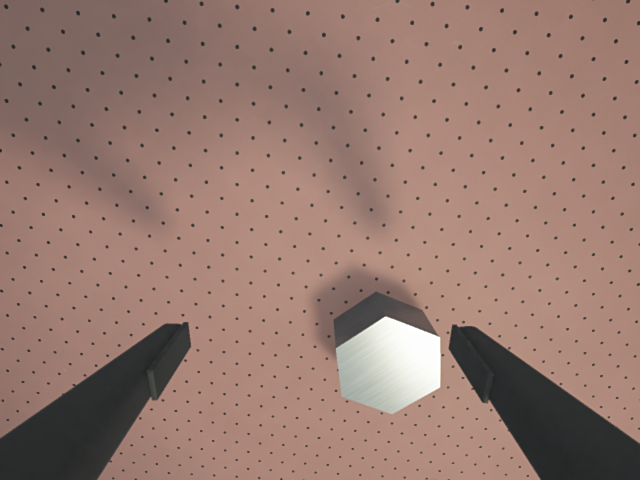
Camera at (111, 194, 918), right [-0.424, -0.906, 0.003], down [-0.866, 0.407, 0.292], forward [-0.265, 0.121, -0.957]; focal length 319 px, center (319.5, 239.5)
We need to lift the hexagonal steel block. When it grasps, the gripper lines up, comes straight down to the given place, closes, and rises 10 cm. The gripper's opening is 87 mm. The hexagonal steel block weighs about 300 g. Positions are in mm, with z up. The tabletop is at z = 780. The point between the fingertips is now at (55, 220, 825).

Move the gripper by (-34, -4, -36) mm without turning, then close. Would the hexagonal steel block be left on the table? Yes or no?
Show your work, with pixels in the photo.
Open fingertips: (264, 343) and (449, 345)
Their height above the table: 9 mm
Way in: clear.
The fingers overlap it by 14 mm from their tips.
Width at the pads: 44 mm
Once gripped, the pads press on it about 5° from head-on.
Weight: about 300 g
Center of mass: (383, 351), 2 mm horizontally from the middle of where it's gripped
The pads can hold that.
Answer: No
